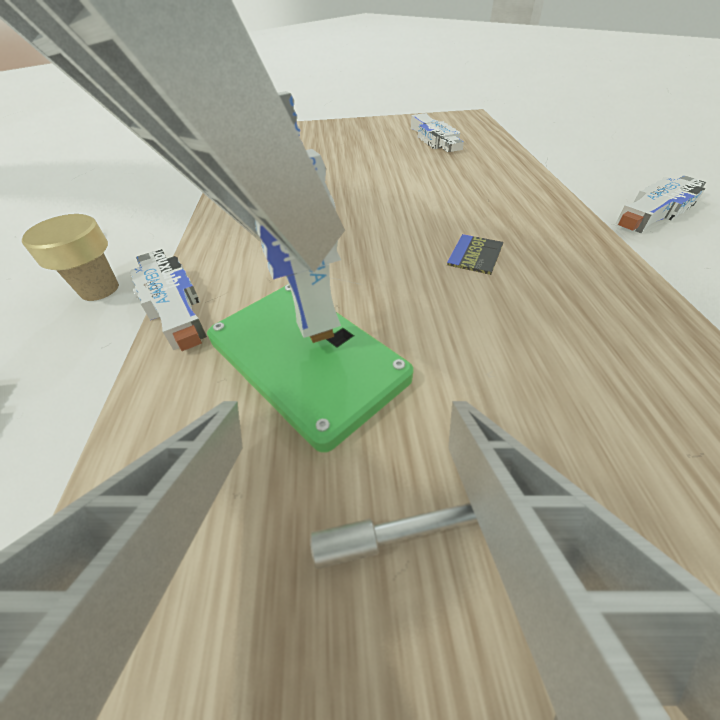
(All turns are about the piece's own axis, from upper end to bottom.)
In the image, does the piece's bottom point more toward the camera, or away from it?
away
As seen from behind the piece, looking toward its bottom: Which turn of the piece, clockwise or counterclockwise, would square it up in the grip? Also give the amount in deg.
22° counterclockwise
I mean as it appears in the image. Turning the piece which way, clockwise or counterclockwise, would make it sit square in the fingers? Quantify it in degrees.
22° counterclockwise
